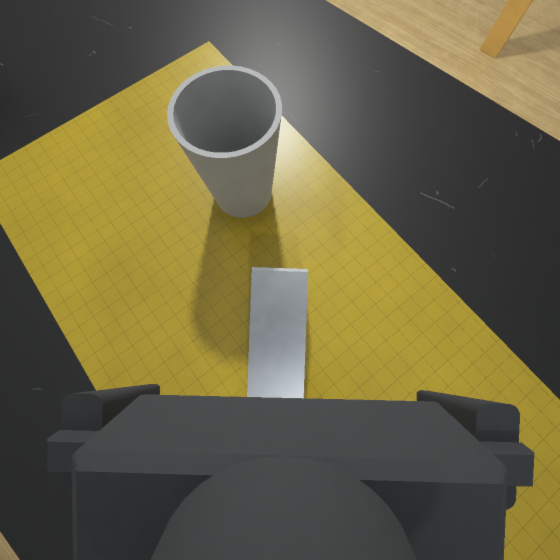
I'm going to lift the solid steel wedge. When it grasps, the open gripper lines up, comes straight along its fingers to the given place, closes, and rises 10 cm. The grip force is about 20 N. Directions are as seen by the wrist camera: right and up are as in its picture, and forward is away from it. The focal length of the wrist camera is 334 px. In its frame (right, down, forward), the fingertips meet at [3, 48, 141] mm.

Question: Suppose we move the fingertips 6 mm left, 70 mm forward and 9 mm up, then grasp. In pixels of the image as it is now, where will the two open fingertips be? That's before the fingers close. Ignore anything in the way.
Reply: [190, 339] and [361, 342]

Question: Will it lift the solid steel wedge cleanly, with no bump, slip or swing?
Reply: No

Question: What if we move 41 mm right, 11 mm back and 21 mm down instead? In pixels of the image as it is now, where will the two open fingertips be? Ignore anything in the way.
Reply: [254, 451] and [534, 459]

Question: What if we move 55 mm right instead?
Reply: [289, 390] and [547, 396]
